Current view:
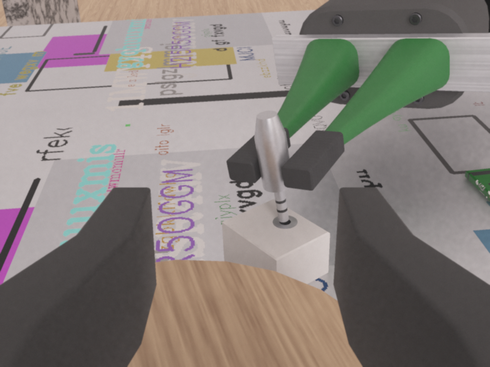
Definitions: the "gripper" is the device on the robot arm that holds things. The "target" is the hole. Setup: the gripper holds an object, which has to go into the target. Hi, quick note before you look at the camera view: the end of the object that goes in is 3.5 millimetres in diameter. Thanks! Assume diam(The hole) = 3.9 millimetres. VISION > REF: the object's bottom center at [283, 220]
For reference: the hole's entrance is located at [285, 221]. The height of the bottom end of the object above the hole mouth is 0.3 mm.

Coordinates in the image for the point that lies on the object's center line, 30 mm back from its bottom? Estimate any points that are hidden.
[270, 140]
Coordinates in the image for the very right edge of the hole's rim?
[290, 221]
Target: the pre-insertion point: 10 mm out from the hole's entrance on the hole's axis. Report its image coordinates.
[285, 196]
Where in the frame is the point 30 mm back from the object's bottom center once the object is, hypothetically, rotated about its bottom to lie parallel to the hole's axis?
[283, 139]
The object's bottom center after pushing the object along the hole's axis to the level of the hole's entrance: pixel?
[283, 221]
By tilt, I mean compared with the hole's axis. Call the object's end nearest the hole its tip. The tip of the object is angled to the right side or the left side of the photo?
It is angled to the right side.
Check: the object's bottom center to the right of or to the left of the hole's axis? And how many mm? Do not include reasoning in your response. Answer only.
0 mm
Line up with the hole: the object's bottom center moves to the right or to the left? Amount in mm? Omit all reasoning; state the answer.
0 mm
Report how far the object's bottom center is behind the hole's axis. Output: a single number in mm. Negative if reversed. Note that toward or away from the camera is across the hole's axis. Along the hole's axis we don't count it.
0
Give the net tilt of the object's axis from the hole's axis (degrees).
7.7 degrees
